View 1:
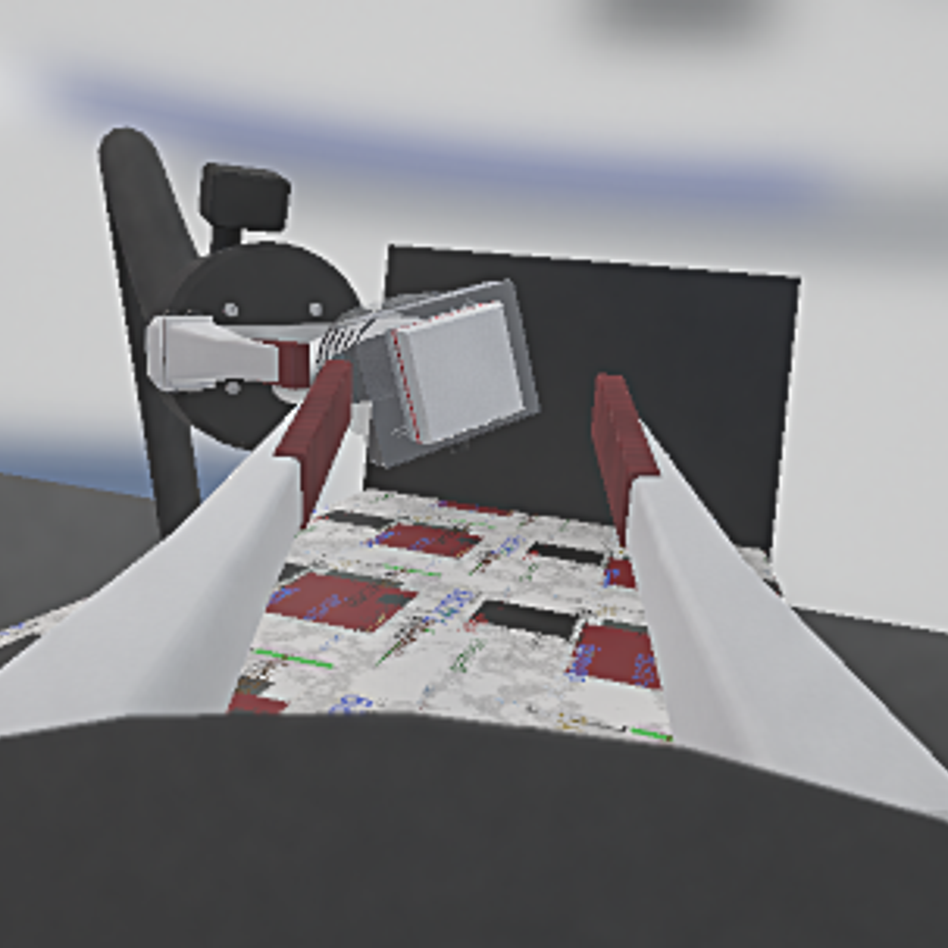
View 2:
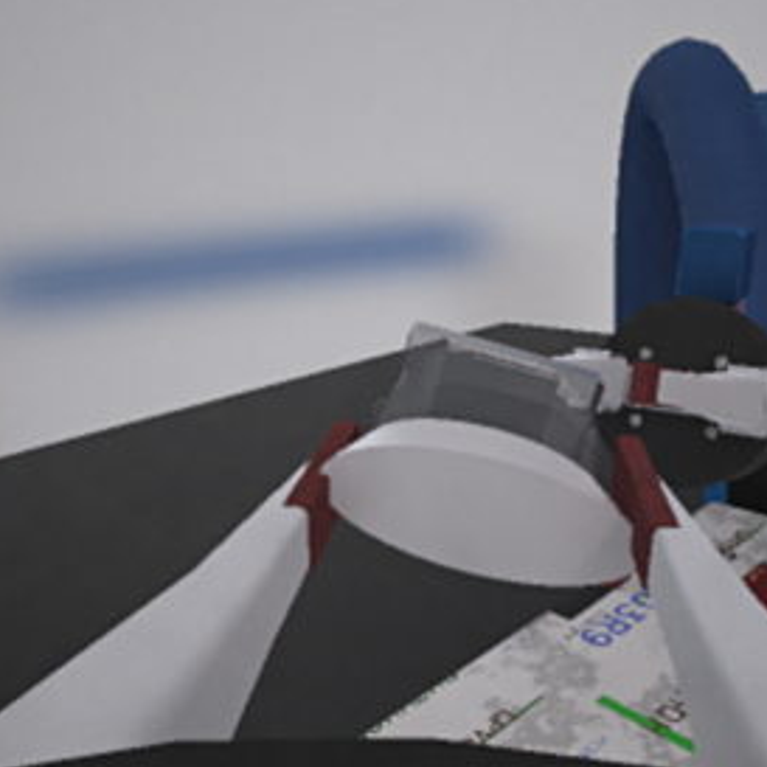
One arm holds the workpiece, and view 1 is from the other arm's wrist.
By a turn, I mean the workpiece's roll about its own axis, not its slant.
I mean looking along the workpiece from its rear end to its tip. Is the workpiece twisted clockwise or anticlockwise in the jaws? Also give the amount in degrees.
clockwise, 13 degrees

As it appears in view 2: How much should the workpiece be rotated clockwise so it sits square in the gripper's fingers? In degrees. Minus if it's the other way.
-13
